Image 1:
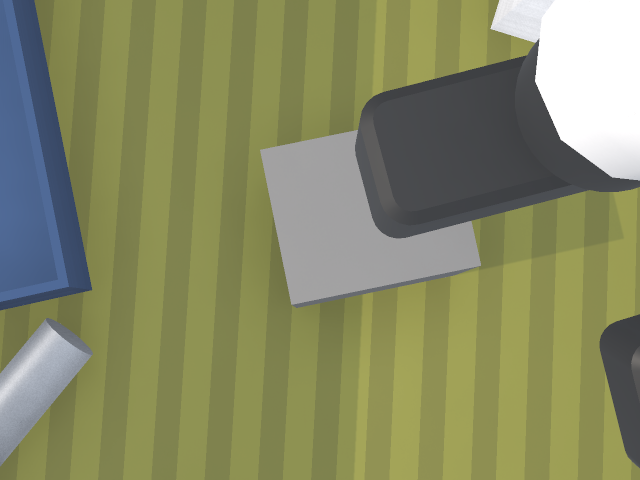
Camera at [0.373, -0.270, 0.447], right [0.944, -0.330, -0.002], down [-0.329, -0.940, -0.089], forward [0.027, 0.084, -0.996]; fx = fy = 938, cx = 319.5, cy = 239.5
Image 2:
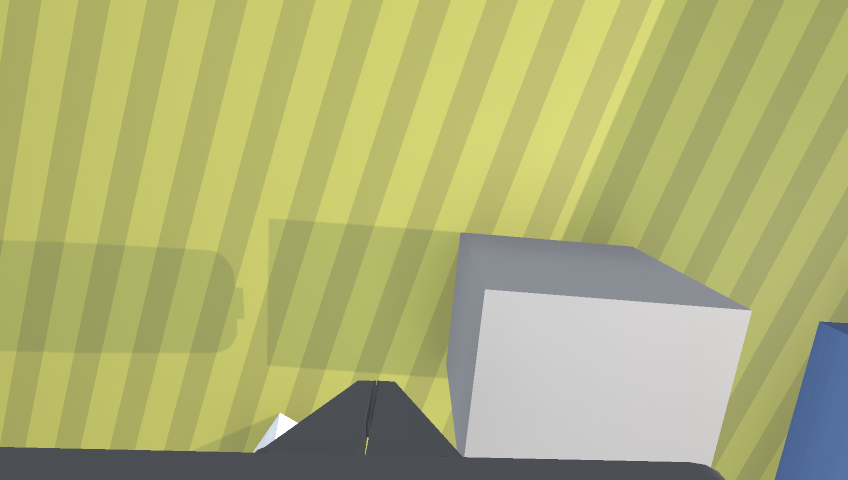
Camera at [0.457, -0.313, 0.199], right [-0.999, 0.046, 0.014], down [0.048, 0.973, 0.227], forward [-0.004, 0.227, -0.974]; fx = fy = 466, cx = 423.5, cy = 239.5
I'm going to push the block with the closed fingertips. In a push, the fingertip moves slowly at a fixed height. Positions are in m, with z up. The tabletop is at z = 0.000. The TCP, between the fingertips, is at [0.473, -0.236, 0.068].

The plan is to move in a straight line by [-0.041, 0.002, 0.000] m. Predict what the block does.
It slides along with almost no turn.

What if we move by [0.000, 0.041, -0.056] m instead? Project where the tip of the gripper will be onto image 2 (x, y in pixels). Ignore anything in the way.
[393, 402]

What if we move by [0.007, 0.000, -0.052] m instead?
[370, 322]

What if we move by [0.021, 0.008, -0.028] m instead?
[327, 370]
